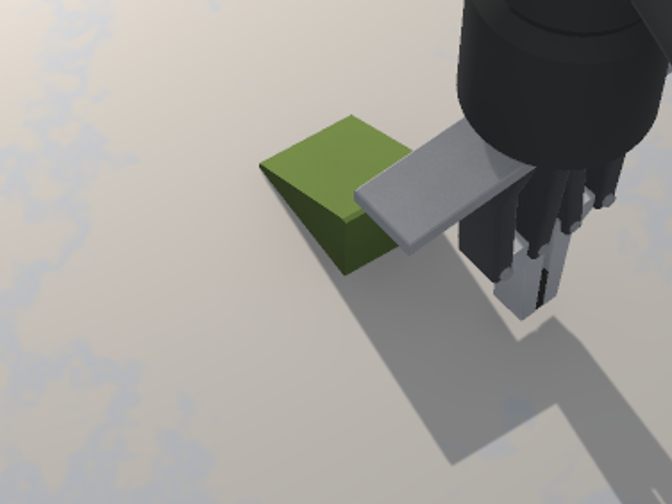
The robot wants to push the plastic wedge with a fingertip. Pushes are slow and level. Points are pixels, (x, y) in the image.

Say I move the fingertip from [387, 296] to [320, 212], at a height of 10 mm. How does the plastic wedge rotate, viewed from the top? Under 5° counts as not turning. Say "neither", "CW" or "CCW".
CW
